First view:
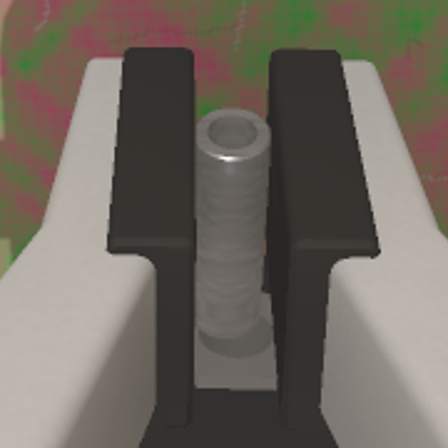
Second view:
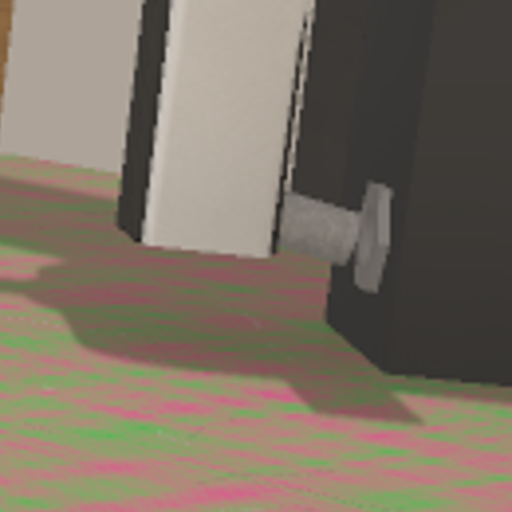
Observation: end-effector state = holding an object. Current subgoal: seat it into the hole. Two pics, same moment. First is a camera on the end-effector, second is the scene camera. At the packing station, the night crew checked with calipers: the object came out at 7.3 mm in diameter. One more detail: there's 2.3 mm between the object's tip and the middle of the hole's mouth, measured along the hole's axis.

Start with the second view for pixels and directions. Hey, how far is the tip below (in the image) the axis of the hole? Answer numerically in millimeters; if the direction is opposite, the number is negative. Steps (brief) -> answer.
Tip at (350,239), hole at (367,236)
Gap along the axis ≈ 2.3 mm
Pushed straight in, it lands at (368,241)
Its miss has a component of 5.2 px toward the bottom of the picture
Scale that way ≈ 7.48 px/mm
Offset = 5.2 / 7.48 = 0.7 mm
Final answer: 0.7
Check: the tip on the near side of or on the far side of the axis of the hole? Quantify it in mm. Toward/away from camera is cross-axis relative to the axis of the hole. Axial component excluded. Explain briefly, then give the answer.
The second view: tip at (350,239), hole at (367,236)
The first view: tip at (225,311), hole at (236,332)
Let g be the gap along the axis, d the offset away from the second view's camera, and s the offset downward in the second view
s ≈ 0.7 mm
In the second view it looks 2.1 mm out along the axis: 0.98 g + 0.19 d = 2.1
In the first view it looks -1.2 mm across the axis (right is positive): 0.99 d - 0.13 s = -1.2
Solving: g = 2.4 mm, d = -1.1 mm
Final answer: 1.1 mm to the near side
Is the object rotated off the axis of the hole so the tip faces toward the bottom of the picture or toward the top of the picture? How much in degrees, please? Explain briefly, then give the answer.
Tip at (350,239)
10 mm back along its center line: (279,217)
If it were straight, that would be at (276,231)
The difference has a component of 14.1 px toward the top of the picture
At about 7.51 px/mm, that's 14.1 / 7.51 = 1.9 mm
Its rear end leans asin(1.9 / 10) = 11° that way, so its tip points toward the bottom of the picture
Final answer: 11° down
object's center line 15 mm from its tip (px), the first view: (229,210)
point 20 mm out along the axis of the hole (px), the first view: (242,173)
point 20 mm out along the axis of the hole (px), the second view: (218,220)
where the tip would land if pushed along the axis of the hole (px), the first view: (224,329)
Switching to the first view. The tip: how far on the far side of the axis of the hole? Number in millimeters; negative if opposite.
0.5
